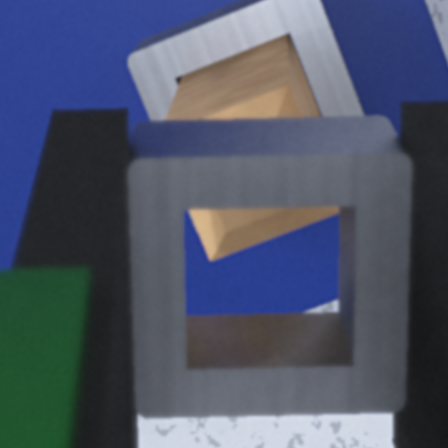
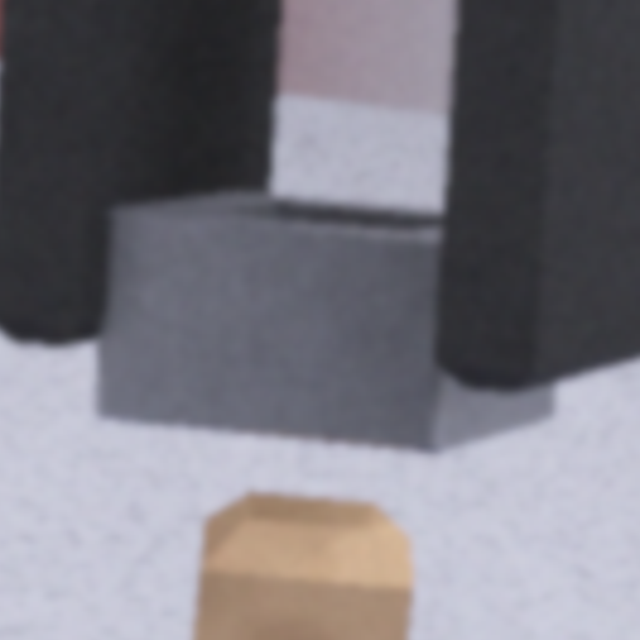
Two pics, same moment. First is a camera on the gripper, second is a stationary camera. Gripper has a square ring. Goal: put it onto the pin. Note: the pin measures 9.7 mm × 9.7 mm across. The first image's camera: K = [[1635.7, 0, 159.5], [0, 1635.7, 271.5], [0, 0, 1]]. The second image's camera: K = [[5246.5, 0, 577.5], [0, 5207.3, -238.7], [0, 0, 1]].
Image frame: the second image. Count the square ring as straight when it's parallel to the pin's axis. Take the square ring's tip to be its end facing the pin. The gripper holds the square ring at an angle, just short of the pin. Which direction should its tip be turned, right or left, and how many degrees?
Left, 2 degrees
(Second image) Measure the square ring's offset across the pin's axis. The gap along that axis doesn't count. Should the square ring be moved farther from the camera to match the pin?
No
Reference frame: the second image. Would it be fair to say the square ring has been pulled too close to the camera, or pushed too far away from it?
pushed
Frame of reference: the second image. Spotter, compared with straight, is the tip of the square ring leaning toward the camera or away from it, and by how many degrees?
Toward the camera, 5°
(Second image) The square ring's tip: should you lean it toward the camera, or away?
away
